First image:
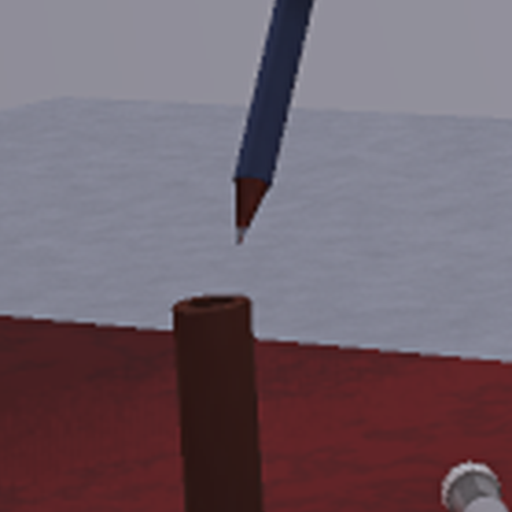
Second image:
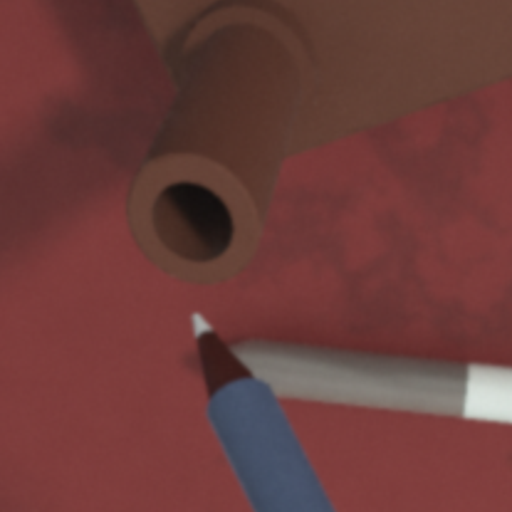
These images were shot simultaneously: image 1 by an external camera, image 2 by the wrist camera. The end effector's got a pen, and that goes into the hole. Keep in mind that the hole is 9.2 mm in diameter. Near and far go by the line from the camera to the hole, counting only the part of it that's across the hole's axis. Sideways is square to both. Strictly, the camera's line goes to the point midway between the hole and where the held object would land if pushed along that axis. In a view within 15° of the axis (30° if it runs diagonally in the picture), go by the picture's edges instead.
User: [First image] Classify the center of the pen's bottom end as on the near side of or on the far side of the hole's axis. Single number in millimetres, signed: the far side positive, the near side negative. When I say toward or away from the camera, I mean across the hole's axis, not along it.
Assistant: 2
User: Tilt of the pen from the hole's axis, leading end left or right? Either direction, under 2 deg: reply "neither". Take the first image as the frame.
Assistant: Left
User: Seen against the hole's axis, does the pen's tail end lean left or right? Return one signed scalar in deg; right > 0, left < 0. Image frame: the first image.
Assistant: 16
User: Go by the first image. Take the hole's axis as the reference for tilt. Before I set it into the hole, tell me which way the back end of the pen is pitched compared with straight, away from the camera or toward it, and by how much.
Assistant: Away from the camera by 31°
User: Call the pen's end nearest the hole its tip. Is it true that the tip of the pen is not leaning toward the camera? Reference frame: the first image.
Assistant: No
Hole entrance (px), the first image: (211, 302)
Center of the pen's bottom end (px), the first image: (237, 245)
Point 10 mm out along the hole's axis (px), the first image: (208, 251)
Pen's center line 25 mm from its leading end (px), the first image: (265, 127)
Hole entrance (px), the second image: (192, 223)
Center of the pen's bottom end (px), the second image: (195, 316)
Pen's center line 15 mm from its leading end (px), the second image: (247, 418)
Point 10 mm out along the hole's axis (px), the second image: (176, 263)
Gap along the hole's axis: 10 mm
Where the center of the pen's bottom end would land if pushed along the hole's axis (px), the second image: (210, 272)
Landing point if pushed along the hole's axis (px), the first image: (241, 297)
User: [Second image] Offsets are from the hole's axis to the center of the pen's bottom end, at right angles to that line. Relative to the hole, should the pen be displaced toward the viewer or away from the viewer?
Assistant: Toward the viewer
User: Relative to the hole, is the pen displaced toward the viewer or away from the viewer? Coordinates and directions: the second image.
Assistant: Away from the viewer
